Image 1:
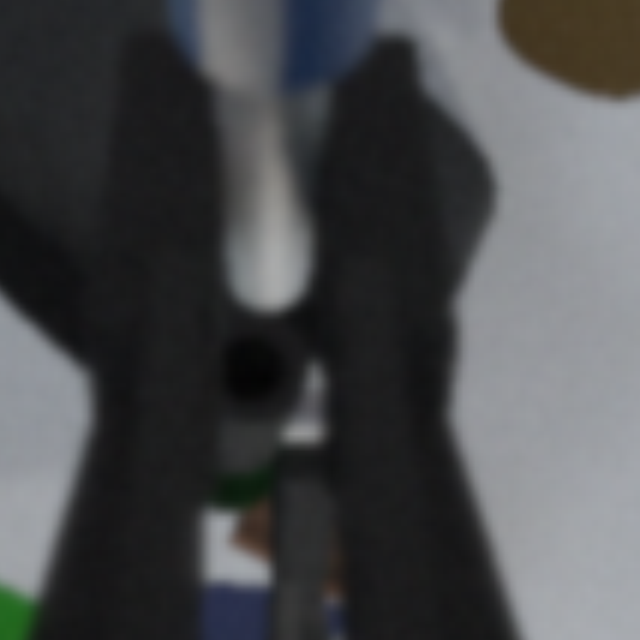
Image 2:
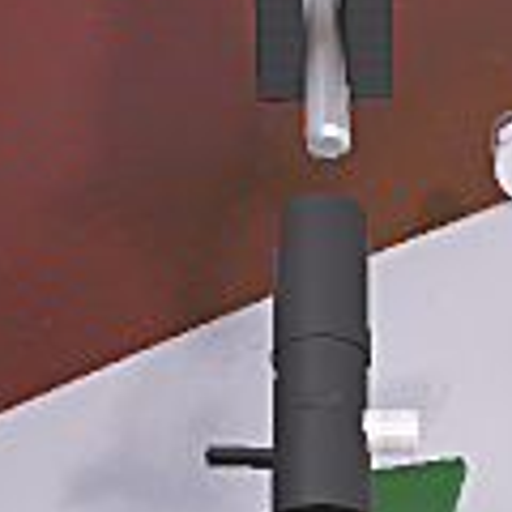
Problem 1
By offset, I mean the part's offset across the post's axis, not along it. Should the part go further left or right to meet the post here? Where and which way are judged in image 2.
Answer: right
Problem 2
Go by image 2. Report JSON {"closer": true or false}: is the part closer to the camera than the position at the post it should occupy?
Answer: {"closer": true}
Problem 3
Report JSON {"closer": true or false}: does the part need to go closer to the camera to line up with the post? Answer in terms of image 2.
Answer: {"closer": false}
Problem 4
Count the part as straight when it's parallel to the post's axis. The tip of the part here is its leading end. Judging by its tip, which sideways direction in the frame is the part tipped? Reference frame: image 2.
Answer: Right
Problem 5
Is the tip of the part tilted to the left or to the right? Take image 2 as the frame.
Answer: The tip is tilted to the right.
